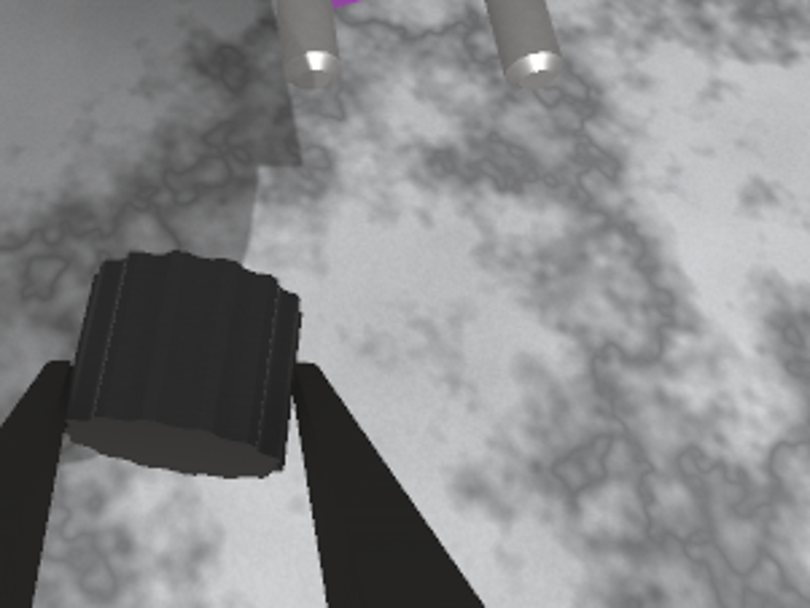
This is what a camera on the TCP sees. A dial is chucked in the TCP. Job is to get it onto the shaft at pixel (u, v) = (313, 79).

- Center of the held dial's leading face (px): x=197, y=296
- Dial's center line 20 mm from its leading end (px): x=171, y=443
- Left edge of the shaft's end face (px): x=297, y=81
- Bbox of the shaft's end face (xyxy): [297, 69, 330, 89]
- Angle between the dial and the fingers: 44 degrees
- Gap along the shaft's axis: 0.0305 m
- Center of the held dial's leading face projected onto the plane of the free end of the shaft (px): x=188, y=110
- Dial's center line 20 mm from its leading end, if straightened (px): x=204, y=443
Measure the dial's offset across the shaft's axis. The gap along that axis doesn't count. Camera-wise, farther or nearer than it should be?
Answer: Farther
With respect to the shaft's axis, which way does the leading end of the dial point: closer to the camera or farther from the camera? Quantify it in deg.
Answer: Closer, 1 degree
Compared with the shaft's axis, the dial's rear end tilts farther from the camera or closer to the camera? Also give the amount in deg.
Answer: Farther, 1 degree
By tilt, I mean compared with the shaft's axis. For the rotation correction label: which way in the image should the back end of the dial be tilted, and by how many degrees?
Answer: Right, 12°
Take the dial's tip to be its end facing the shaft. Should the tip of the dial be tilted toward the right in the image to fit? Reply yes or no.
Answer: no
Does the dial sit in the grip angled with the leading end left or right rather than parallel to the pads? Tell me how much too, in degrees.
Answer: Right, 9 degrees
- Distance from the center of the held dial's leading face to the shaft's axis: 0.0193 m
